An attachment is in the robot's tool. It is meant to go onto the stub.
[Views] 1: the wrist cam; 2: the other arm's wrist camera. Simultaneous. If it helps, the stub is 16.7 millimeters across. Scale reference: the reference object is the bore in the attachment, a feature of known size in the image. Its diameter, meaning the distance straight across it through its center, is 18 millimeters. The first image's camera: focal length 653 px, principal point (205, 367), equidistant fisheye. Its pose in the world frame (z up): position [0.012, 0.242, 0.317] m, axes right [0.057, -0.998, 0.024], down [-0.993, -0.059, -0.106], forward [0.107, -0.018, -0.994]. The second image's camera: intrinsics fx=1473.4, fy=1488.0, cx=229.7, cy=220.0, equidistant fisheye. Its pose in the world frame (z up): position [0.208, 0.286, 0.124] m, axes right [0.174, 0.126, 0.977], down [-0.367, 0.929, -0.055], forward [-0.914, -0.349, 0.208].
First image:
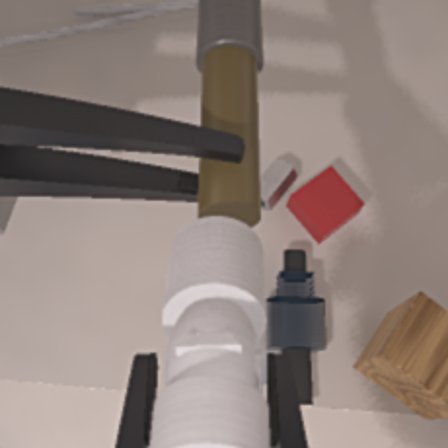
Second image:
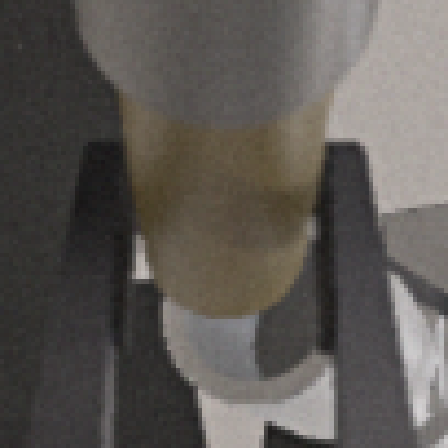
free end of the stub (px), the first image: (229, 217)
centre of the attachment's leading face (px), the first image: (216, 252)
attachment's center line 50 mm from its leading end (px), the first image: (211, 416)
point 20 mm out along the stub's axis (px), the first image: (228, 286)
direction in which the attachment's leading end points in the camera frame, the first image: [0.03, -0.77, 0.64]
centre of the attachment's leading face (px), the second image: (257, 300)
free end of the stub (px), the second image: (224, 240)
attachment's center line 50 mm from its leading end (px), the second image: (393, 381)
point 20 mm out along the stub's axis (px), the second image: (224, 294)
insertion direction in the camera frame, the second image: [0.01, -0.32, -0.95]
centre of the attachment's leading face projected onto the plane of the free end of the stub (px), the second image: (260, 267)
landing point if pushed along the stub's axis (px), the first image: (217, 210)

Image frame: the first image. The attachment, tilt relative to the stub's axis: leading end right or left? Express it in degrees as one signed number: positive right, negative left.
0

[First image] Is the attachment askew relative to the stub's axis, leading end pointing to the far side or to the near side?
far side

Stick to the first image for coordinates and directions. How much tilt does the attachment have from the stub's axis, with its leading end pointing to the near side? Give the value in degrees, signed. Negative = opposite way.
-24

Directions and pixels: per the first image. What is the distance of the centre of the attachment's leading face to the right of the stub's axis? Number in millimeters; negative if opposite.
-3.1

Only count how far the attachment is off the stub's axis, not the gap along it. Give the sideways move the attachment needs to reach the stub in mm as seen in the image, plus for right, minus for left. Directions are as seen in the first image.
+3.1 mm

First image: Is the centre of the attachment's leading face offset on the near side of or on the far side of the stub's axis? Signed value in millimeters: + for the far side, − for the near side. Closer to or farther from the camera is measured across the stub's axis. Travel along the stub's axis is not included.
-3.4

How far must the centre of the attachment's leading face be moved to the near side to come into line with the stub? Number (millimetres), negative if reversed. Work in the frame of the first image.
-3.4
